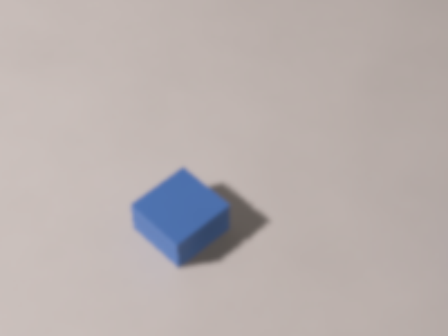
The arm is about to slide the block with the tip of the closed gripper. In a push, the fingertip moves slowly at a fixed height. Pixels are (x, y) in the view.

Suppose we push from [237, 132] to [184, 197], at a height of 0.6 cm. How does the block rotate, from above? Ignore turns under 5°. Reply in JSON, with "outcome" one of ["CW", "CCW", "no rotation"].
{"outcome": "CCW"}
